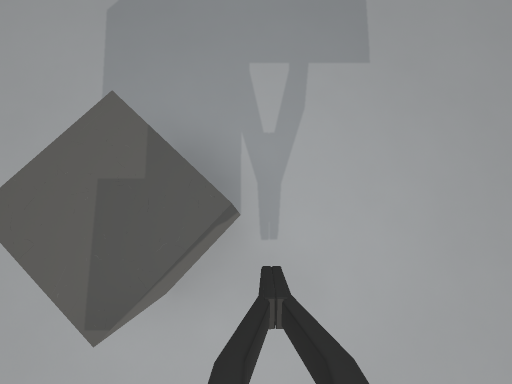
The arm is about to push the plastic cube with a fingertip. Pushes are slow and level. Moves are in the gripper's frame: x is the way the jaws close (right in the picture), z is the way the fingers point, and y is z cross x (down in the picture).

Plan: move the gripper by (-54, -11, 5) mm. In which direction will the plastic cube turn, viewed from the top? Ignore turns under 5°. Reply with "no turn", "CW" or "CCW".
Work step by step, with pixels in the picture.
The push goes from (271, 279) to (171, 257).
In the picture, it goes mostly left.
The center of mass is at (145, 213). Projected to the push's height, it's at (158, 215).
The push's line passes below the center of mass.
Pushing left, below the center of mass, turns it clockwise.
Answer: CW

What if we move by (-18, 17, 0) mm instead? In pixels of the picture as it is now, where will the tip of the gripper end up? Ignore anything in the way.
(237, 306)
